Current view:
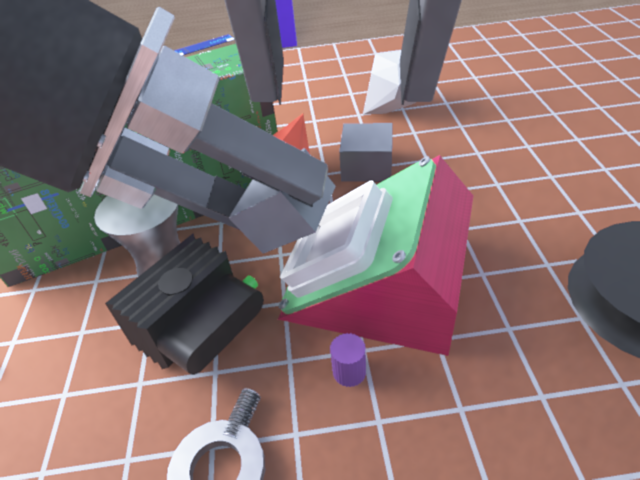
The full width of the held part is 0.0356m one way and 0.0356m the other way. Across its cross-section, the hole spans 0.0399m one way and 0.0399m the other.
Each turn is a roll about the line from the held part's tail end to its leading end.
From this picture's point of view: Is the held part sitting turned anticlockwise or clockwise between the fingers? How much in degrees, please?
12° anticlockwise
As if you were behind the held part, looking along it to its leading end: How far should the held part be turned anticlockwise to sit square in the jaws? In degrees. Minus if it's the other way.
-12
